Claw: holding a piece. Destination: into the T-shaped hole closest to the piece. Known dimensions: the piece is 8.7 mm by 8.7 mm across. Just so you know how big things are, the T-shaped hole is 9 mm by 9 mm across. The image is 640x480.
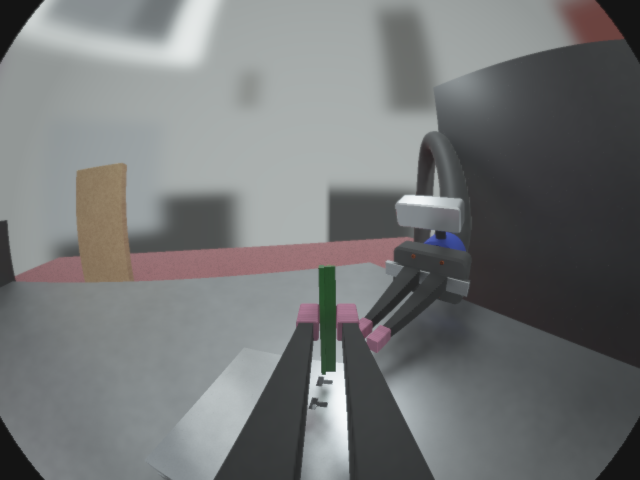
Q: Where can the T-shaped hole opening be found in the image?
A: [324, 381]
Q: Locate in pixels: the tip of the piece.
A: [328, 370]
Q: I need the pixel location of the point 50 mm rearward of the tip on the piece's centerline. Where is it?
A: [327, 294]
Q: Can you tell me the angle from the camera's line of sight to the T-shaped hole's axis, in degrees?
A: 45.5 deg
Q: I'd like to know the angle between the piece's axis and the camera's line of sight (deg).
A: 53.1 deg
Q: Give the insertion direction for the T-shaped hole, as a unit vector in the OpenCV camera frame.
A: [-0.01, 0.99, 0.15]
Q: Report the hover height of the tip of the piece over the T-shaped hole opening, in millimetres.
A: 9.5 mm
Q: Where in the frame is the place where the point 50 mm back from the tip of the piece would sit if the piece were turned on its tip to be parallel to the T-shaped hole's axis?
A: [330, 296]
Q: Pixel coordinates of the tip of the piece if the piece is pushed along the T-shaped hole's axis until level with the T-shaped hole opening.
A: [328, 381]
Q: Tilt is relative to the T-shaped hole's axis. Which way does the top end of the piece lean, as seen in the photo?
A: Left
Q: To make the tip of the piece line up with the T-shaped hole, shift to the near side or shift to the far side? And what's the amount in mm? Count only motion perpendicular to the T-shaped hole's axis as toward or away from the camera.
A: Near side, 0.5 mm
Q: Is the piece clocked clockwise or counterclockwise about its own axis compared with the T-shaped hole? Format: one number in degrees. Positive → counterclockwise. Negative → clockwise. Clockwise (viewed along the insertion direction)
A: 8.7
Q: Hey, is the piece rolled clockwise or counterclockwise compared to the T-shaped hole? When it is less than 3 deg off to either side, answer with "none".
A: Counterclockwise
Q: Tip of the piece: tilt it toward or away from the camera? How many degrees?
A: Away, 4.8°
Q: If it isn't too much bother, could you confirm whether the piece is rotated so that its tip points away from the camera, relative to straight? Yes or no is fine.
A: No
